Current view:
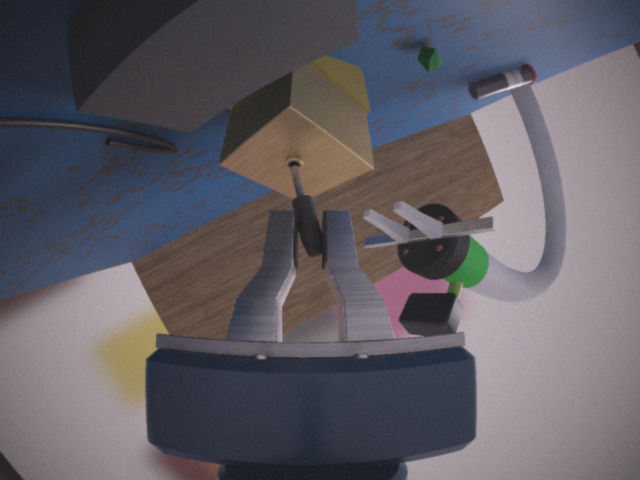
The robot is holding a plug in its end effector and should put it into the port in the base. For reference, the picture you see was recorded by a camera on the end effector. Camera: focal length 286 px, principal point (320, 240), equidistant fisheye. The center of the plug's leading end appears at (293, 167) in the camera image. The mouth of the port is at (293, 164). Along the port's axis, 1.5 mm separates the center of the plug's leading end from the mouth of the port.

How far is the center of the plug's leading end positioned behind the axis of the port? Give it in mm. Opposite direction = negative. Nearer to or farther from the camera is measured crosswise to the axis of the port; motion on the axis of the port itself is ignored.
0
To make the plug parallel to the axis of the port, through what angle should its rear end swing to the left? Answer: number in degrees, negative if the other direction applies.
+13.3
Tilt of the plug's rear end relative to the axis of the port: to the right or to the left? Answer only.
right
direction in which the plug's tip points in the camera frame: [-0.24, -0.92, 0.32]
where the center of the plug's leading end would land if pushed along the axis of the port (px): (293, 164)
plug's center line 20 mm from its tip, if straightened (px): (292, 204)
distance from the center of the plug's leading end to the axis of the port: 0 mm
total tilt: 13.3°
